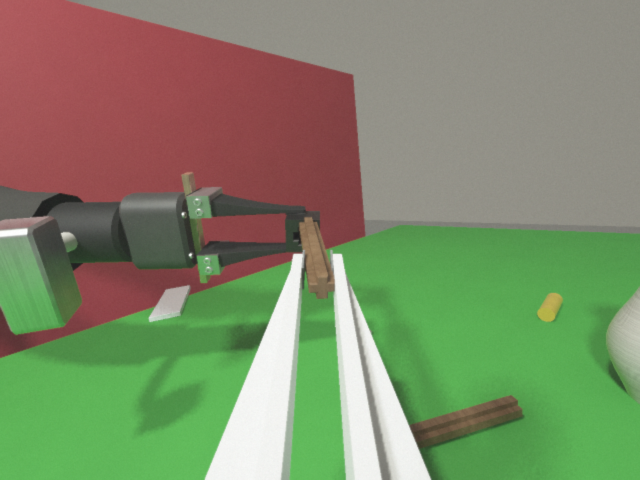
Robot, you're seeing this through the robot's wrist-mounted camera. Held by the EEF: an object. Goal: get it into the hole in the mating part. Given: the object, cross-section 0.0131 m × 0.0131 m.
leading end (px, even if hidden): [308, 225]
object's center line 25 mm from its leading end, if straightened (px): [306, 236]

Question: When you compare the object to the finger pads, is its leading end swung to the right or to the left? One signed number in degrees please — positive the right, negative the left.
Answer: -6.2
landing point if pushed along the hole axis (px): [308, 224]

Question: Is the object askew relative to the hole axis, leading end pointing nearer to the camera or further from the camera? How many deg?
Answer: 1.2° nearer

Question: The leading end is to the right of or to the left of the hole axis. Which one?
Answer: right

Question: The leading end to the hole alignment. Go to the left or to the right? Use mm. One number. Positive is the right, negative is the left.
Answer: -3
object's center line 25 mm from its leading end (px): [310, 238]
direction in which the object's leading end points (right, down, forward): [-0.12, -0.39, 0.91]

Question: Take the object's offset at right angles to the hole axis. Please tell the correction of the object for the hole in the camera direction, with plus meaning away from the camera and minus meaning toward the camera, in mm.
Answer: +10 mm

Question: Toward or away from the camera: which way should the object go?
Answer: Away from the camera
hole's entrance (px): [302, 236]

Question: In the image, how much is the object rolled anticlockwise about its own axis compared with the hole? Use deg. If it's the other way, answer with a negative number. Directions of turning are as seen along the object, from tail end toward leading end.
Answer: 0.0
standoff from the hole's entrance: 3 mm
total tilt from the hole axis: 6.5°
